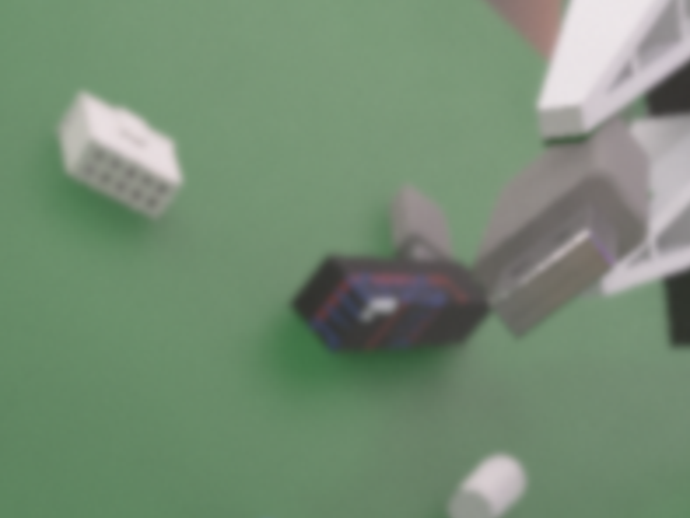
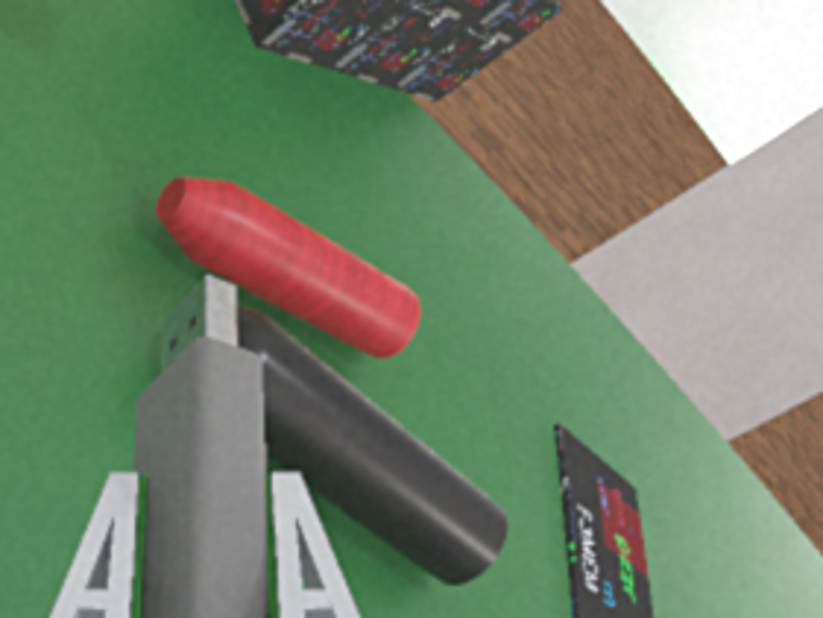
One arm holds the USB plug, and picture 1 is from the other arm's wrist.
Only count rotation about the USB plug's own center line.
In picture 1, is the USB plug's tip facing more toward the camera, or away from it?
toward
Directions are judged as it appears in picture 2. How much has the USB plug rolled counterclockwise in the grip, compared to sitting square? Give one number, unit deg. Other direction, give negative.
-30
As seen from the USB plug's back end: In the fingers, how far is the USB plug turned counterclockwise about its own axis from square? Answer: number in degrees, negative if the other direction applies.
-30
